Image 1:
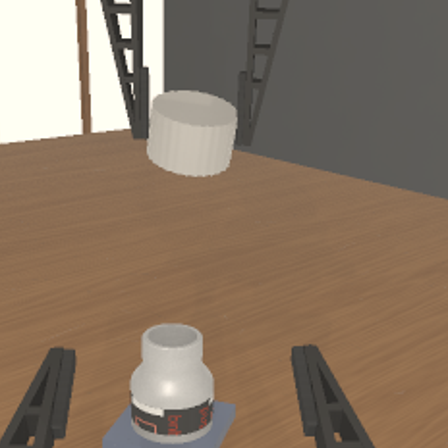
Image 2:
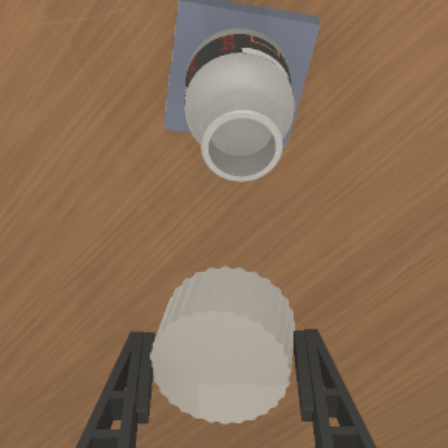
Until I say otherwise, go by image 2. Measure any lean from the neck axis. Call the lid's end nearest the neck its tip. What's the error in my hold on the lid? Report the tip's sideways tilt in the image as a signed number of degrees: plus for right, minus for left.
8.1°
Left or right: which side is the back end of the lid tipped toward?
Left
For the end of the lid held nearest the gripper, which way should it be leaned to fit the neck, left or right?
right
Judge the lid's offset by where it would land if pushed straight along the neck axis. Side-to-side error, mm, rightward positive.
-5.4 mm
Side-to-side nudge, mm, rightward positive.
5.4 mm
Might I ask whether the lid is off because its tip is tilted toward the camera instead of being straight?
No
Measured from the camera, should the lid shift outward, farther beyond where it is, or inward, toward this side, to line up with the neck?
Outward
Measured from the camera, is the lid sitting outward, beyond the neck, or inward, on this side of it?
Inward
